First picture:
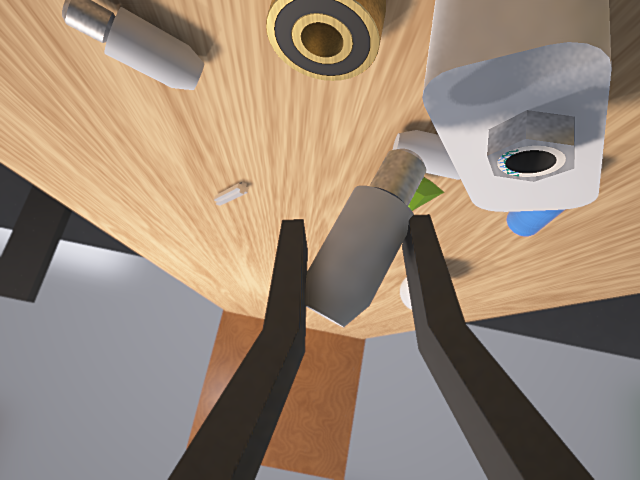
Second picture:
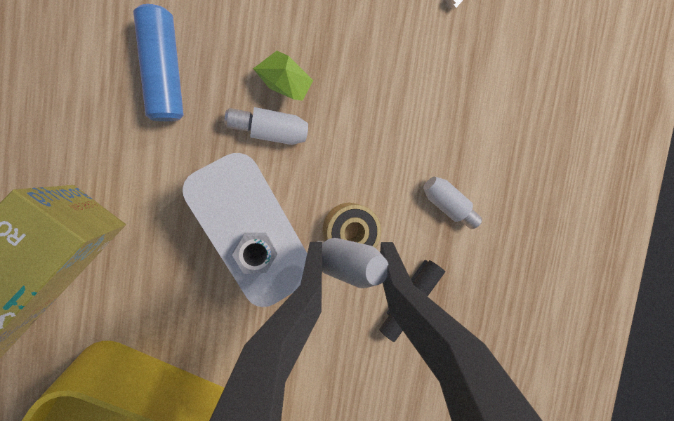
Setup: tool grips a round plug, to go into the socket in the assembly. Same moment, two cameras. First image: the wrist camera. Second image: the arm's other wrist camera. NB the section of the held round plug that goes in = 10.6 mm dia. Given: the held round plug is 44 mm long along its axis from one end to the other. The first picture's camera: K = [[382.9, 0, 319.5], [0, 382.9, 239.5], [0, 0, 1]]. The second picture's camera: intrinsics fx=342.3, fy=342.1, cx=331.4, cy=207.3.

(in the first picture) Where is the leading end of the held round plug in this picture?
(409, 157)

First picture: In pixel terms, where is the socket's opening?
(530, 162)

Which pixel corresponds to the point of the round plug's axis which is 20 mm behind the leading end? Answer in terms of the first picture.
(372, 226)

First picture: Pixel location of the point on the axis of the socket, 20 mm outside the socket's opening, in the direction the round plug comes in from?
(527, 240)

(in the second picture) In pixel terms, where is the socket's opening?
(255, 254)

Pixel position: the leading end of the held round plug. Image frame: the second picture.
(317, 251)

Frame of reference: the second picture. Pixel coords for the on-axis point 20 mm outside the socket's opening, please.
(255, 266)

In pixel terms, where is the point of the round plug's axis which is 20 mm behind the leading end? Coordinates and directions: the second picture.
(341, 259)

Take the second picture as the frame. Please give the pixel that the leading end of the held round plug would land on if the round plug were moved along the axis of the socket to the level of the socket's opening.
(316, 250)

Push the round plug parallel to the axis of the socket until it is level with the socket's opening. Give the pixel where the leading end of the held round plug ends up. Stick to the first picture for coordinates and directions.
(410, 147)

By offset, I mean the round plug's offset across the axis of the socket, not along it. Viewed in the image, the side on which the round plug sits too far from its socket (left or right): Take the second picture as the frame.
Right

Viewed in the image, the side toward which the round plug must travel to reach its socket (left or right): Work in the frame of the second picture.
Left
